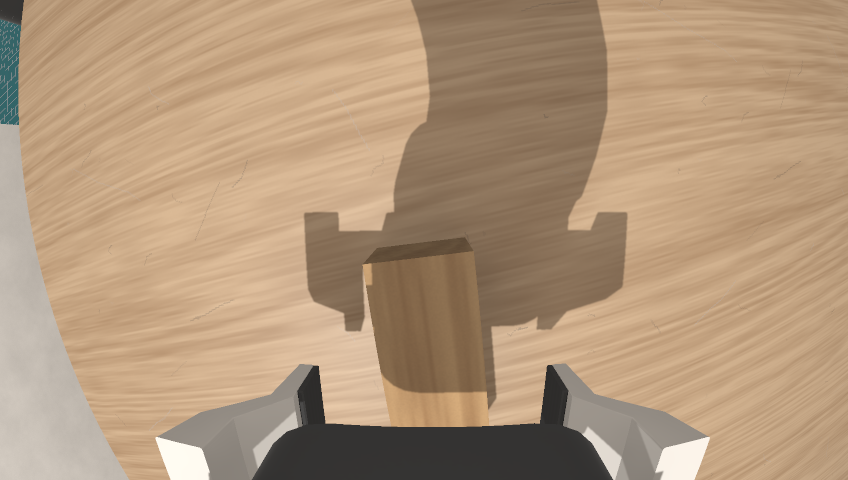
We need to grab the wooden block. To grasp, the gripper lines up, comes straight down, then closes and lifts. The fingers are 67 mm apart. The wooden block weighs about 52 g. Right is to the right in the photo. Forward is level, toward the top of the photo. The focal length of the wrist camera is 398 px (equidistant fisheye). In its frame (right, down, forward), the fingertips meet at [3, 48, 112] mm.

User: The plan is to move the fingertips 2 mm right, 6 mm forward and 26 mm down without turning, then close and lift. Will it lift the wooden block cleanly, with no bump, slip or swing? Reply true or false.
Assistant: true

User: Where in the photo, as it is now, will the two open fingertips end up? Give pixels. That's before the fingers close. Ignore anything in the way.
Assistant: [345, 346] and [532, 345]

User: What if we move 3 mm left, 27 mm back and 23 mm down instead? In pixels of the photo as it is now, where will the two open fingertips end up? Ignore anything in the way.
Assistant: [337, 427] and [513, 428]

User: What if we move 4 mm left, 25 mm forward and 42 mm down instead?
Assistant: [336, 285] and [510, 285]
